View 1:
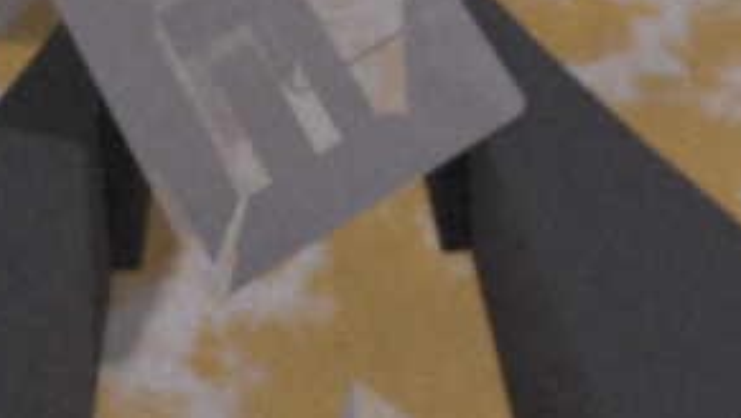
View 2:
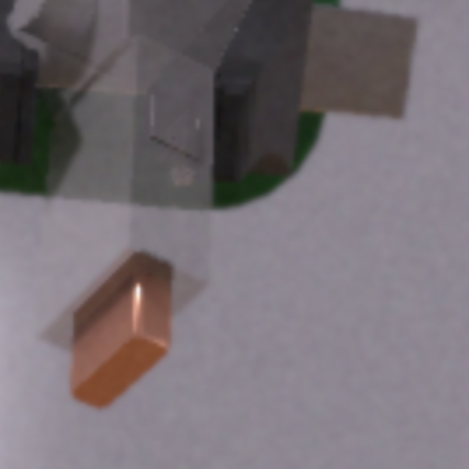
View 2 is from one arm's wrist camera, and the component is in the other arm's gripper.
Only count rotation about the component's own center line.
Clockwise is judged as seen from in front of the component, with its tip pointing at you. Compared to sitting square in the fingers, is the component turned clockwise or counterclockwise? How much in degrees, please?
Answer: clockwise, 27°
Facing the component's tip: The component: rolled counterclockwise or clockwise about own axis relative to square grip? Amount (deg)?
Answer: clockwise, 27°
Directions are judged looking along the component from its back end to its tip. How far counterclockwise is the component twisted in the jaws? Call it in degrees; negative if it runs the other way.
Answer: 27
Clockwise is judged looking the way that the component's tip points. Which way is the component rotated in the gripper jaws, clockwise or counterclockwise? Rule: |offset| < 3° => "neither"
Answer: counterclockwise
